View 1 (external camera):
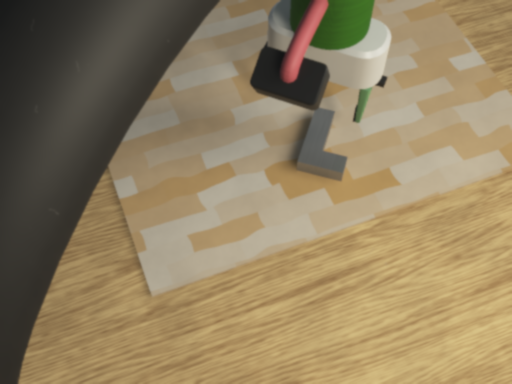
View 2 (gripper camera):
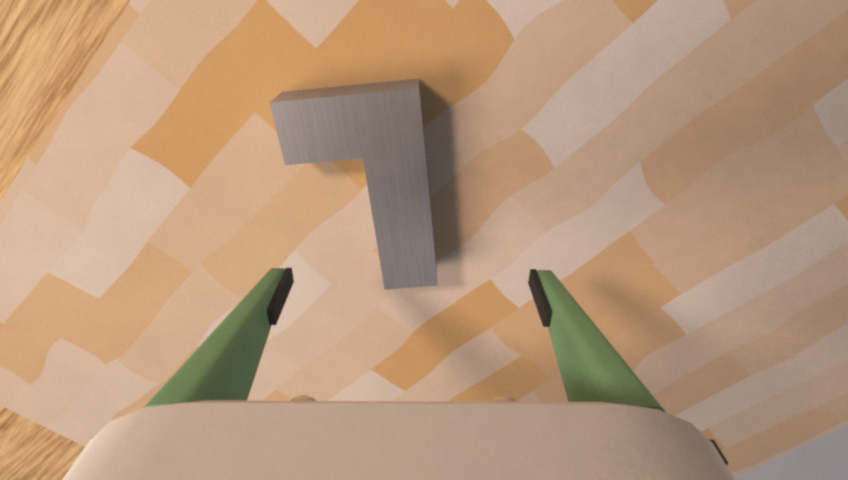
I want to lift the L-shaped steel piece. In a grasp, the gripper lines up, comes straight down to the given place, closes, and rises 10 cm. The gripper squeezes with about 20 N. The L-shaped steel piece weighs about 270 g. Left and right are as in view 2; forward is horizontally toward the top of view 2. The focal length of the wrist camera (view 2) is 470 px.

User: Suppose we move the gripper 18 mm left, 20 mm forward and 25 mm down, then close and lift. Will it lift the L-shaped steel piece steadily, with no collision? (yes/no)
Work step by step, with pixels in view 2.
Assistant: Open fingertips: (248, 184) and (467, 186)
Their height above the table: 19 mm
Way in: clear.
Between the pads: nothing. They close 3 mm short of it.
Answer: no
